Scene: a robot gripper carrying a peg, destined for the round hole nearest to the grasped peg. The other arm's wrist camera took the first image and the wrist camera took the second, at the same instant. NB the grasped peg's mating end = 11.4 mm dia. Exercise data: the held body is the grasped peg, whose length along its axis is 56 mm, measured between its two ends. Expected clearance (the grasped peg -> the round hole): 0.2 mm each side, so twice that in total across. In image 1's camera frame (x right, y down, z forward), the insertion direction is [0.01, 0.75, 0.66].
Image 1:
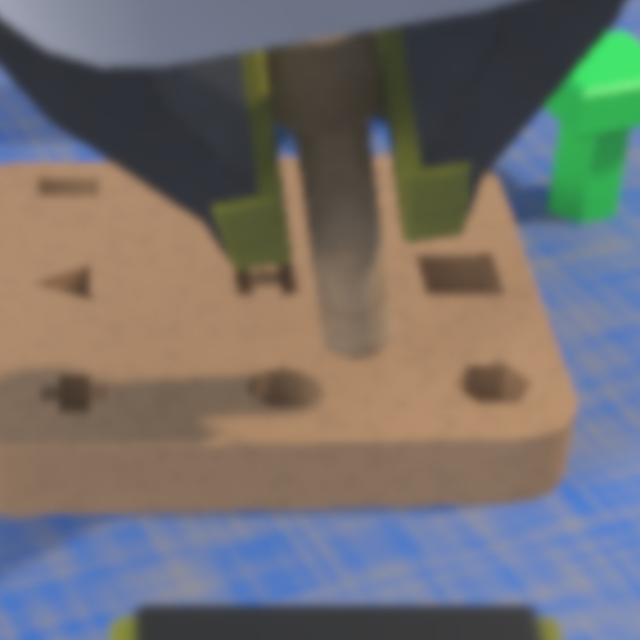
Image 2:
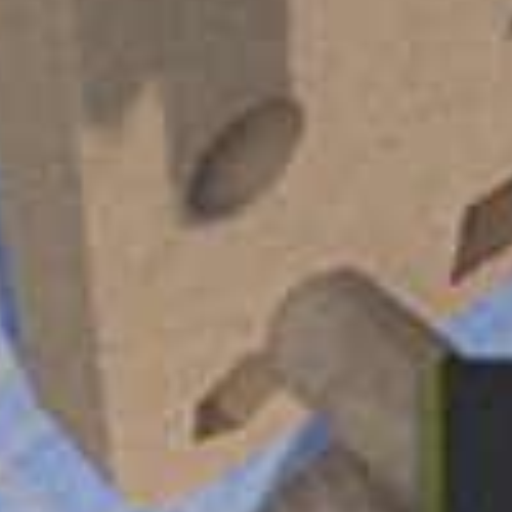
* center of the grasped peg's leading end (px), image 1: [360, 343]
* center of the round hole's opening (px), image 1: [283, 388]
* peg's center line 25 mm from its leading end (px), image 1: [341, 207]
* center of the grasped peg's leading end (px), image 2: [308, 319]
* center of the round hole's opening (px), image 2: [248, 158]
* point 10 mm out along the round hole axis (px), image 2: [331, 240]
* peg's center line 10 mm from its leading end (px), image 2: [390, 386]
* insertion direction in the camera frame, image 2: [-0.66, -0.67, 0.34]
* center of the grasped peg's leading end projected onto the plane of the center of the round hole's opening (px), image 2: [242, 252]
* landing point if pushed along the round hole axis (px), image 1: [356, 388]
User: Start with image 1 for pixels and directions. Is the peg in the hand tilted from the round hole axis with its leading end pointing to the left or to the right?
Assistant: right
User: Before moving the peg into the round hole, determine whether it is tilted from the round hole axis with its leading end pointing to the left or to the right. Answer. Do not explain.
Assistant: right
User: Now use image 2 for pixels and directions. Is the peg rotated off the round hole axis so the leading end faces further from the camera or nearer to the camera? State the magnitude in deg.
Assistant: 9 degrees further
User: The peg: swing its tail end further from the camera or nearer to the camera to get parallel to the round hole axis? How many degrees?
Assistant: 9 degrees further
